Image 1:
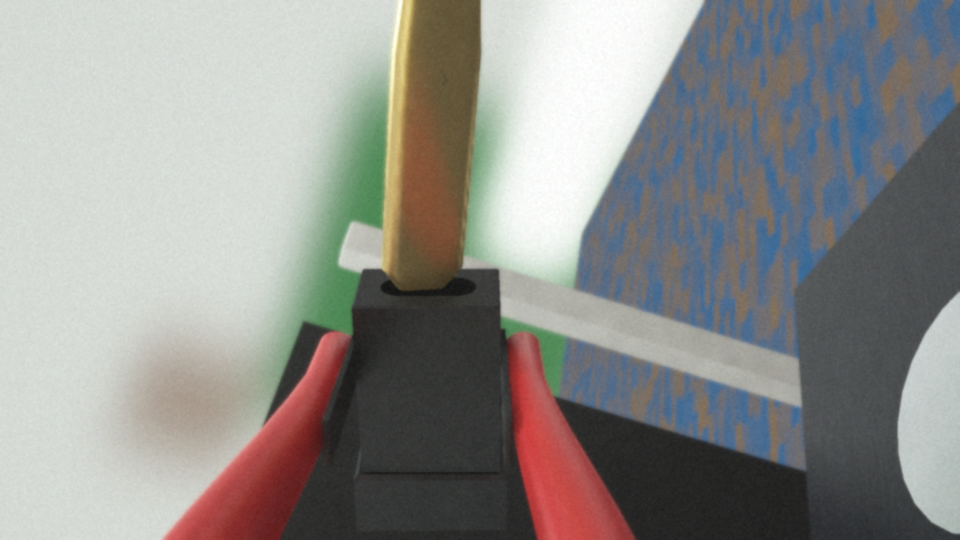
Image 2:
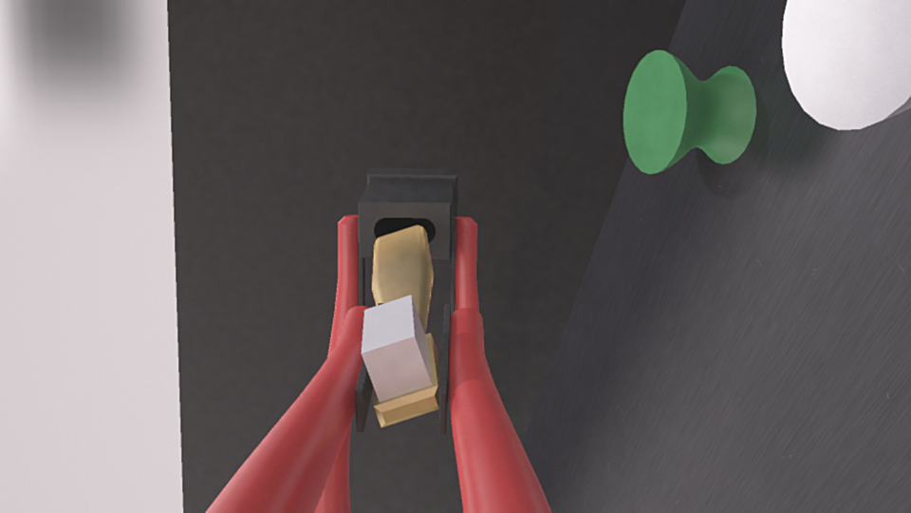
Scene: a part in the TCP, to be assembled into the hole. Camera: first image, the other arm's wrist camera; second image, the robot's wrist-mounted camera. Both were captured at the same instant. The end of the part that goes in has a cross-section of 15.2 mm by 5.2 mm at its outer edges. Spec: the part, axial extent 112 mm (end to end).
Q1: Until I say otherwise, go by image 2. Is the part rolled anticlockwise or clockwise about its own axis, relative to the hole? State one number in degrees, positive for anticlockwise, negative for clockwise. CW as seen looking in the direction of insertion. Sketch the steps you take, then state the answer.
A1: Across its leading end, its midline runs from (385, 241) to (415, 231)
Matched to the hole, that would run from (384, 236) to (416, 236)
So it's rolled about 18° anticlockwise
Final answer: 18

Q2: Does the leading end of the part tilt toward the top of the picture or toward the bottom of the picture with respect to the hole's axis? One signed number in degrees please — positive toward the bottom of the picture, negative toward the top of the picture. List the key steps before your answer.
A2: Leading end at (400, 236)
50 mm back along its center line: (403, 290)
If it were straight, that would be at (384, 289)
The difference has a component of 1.0 px toward the bottom of the picture
At about 4.13 px/mm, that's 1.0 / 4.13 = 0.2 mm
Its back end leans asin(0.2 / 50) = 0° that way
Final answer: 0

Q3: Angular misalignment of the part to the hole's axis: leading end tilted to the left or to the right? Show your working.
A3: Leading end at (400, 236)
50 mm back along its center line: (403, 290)
If it were straight, that would be at (384, 289)
The difference has a component of 19.0 px to the right
At about 4.33 px/mm, that's 19.0 / 4.33 = 4.4 mm
Its back end leans asin(4.4 / 50) = 5° that way, so its leading end points to the left
Final answer: left

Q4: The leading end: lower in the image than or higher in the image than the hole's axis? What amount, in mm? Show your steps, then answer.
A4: Leading end at (400, 236), hole at (404, 231)
Gap along the axis ≈ 0.9 mm
Pushed straight in, it lands at (400, 235)
Its miss has a component of 4.7 px toward the bottom of the picture
Scale that way ≈ 3.38 px/mm
Offset = 4.7 / 3.38 = 1.4 mm
Final answer: 1.4 mm lower

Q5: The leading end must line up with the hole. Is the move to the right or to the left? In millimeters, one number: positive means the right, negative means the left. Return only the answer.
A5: 1.2

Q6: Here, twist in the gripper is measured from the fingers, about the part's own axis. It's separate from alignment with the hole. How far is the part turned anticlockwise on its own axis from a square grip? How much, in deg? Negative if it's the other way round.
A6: 18
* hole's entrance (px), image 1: (428, 286)
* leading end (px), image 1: (421, 285)
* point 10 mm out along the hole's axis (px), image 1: (427, 236)
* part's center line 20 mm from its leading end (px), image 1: (428, 183)
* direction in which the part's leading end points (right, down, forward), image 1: [-0.09, 0.90, 0.42]
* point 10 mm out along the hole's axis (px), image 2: (402, 239)
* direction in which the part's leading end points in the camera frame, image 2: [-0.08, -0.27, 0.96]
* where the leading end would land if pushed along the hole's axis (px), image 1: (421, 289)

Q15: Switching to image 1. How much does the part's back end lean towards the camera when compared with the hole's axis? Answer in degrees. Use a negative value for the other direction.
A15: 1
